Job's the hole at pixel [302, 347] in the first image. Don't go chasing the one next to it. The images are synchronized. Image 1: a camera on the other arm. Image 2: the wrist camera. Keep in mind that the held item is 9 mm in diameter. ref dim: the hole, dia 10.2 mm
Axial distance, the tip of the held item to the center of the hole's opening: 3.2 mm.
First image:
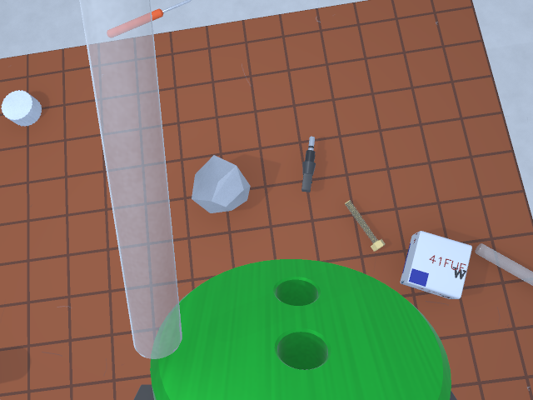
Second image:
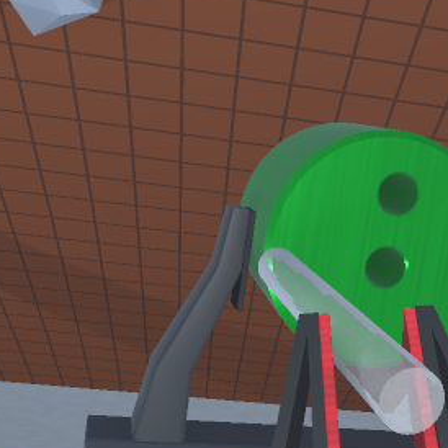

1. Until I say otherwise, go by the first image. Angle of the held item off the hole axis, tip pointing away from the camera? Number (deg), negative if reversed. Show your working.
If it were straight, the held item would be seen about 48° from end-on
It's seen about 48° from end-on
Its tail end leans 48 - 48 = 0°
=> 0
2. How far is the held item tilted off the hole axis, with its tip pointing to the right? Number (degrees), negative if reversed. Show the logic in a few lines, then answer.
Tip at [158, 343]
50 mm back along its center line: [125, 75]
If it were straight, that would be at [120, 75]
The difference has a component of 3.5 px to the right
At about 7.18 px/mm, that's 3.5 / 7.18 = 0.5 mm
Its tail end leans asin(0.5 / 50) = 1° that way, so its tip points to the left
=> -1
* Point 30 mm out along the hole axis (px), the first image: [309, 214]
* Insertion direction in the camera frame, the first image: [0.00, 0.90, 0.43]
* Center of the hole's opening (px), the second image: [386, 267]
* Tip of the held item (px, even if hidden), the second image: [276, 265]
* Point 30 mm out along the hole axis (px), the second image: [428, 296]
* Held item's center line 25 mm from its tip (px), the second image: [299, 288]
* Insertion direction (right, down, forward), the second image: [-0.29, -0.18, 0.94]
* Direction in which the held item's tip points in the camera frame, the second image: [-0.30, -0.17, 0.94]
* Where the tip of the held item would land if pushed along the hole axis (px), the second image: [274, 263]
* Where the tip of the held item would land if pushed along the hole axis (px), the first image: [160, 355]
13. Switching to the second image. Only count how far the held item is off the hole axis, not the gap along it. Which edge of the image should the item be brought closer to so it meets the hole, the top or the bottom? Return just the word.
bottom
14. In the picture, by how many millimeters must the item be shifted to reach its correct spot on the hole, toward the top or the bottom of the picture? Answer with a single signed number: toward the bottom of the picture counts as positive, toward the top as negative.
+2.8 mm
